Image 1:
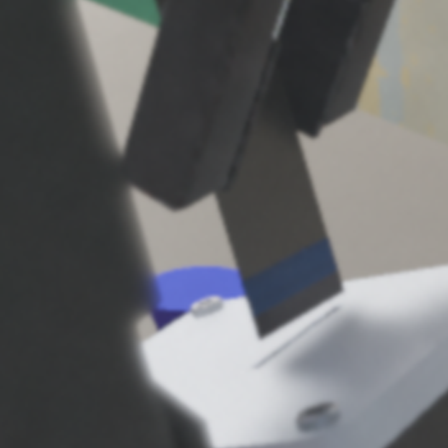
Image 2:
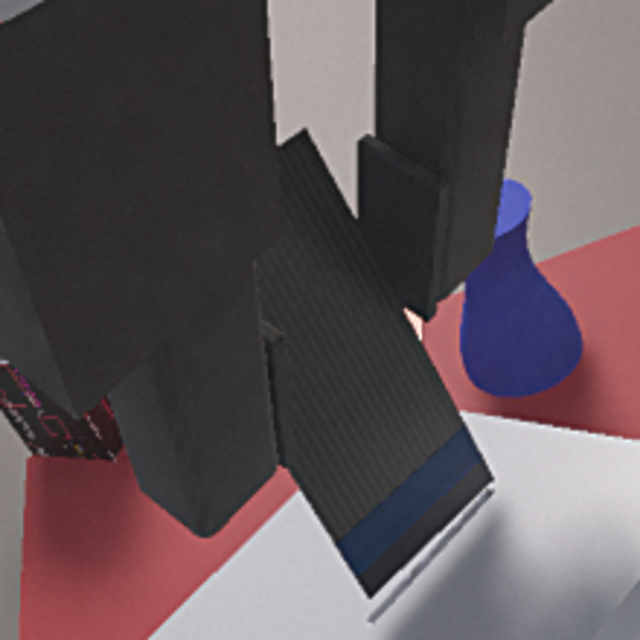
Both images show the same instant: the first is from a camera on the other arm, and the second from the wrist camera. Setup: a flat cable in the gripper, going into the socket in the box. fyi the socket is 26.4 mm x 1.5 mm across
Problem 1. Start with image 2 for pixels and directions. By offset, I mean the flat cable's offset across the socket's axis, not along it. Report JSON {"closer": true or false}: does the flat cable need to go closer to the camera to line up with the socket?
{"closer": false}
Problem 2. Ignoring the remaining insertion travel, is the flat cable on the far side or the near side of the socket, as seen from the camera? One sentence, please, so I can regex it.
It is on the near side.
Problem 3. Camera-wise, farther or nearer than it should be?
Nearer
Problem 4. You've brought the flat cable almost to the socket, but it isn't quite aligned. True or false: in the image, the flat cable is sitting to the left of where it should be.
False
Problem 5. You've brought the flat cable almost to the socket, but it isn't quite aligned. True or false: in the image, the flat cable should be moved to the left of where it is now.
True
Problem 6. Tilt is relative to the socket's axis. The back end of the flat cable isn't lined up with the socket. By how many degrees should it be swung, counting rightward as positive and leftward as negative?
-3°
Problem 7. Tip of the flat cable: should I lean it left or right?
Right.
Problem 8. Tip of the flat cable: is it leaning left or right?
Left.
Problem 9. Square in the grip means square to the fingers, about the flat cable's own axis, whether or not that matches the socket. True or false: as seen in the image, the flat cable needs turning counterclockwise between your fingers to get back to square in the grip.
True
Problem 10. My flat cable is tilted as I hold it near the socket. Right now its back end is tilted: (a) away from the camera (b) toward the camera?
a
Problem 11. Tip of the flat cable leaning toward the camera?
Yes
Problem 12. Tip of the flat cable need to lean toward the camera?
No
